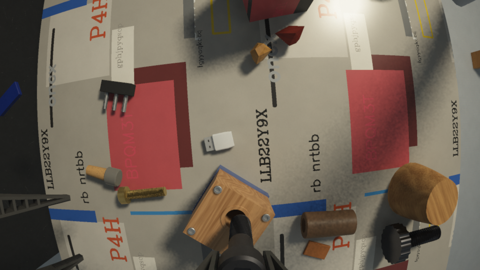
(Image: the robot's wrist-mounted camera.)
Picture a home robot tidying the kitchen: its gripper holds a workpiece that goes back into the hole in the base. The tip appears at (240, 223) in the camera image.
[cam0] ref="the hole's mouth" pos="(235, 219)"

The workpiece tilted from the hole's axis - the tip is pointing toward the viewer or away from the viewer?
Away

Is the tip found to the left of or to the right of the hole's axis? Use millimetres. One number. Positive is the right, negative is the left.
+3.7

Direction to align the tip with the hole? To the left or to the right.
Left

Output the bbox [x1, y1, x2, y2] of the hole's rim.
[224, 209, 246, 229]

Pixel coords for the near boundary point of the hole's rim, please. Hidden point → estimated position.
(235, 209)

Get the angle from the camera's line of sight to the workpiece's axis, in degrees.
20°

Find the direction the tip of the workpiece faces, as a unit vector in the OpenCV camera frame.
[0.00, 0.00, 1.00]

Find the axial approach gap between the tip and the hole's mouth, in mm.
6.6 mm

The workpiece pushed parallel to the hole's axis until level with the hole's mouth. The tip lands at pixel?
(240, 220)

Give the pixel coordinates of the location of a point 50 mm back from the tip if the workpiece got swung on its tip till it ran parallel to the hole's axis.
(241, 253)
